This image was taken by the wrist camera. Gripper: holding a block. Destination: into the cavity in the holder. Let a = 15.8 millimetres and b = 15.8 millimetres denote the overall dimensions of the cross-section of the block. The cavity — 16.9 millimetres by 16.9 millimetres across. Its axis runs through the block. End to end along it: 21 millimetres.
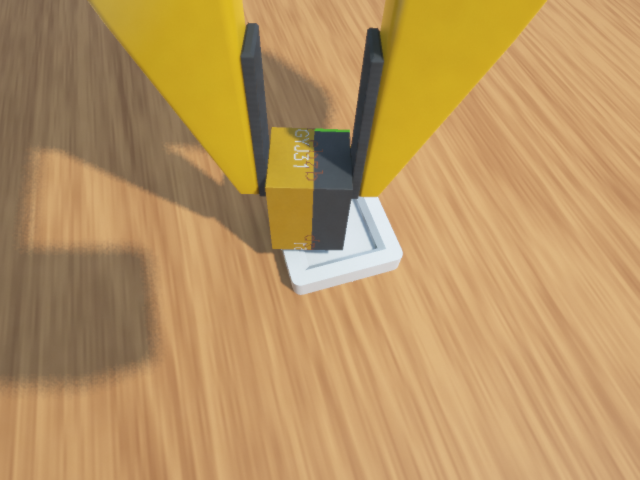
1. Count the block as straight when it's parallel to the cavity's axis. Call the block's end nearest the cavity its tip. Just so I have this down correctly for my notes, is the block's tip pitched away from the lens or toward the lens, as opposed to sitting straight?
Toward
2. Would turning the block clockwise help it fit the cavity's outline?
No.
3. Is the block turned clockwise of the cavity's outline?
Yes.
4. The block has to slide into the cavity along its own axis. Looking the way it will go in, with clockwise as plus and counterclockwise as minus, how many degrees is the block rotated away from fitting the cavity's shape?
+17°
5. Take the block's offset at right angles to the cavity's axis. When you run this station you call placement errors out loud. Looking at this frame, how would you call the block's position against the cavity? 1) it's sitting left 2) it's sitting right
1
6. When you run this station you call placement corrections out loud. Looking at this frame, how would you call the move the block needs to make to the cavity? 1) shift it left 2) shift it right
2
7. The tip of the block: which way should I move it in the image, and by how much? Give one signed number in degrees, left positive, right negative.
-2°
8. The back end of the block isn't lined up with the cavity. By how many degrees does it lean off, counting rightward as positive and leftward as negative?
+2°
